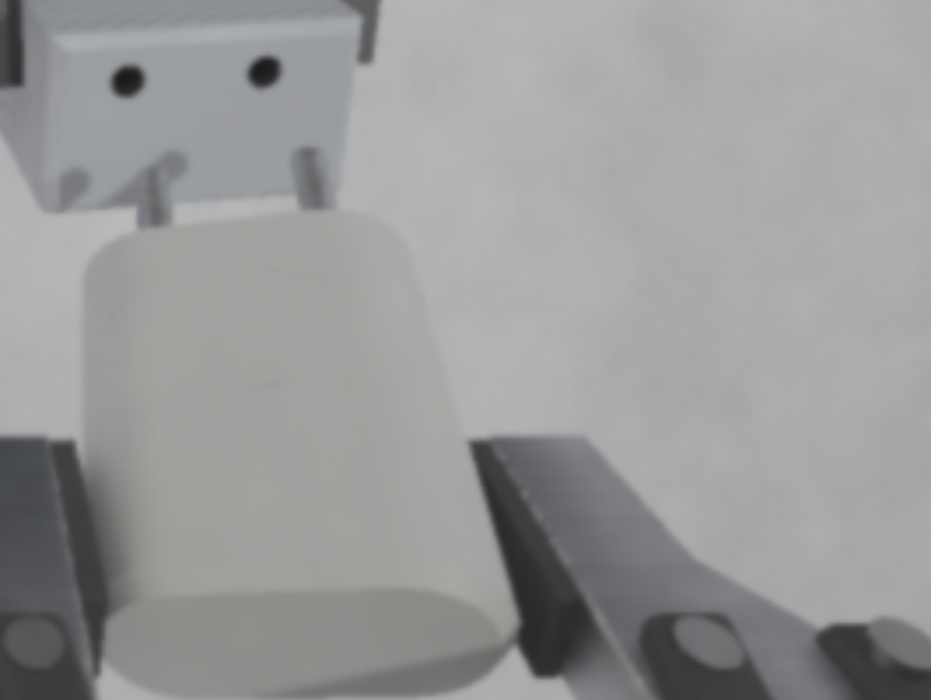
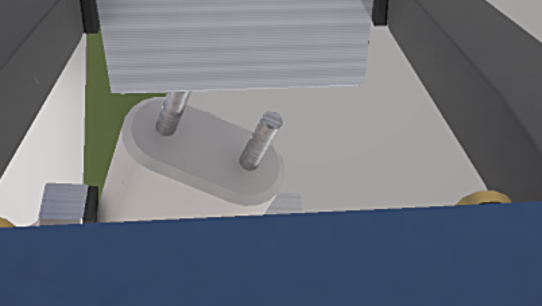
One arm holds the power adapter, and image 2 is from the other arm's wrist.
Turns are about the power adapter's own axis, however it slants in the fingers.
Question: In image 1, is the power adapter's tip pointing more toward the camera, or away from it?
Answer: Away
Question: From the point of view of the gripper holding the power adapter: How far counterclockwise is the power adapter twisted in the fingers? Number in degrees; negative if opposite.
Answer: 17
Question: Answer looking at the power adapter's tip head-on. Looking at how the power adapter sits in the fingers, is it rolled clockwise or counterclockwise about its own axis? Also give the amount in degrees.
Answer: 17° clockwise
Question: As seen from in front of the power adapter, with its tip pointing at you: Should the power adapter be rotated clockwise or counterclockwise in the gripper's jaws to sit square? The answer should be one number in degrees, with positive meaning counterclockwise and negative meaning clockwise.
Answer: 17
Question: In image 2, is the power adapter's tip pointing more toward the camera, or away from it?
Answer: Toward
